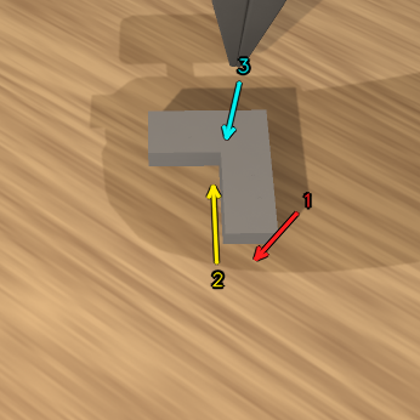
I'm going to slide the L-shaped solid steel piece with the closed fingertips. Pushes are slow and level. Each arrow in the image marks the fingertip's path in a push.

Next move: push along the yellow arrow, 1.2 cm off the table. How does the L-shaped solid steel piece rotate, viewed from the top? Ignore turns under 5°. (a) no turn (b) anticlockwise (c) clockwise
a
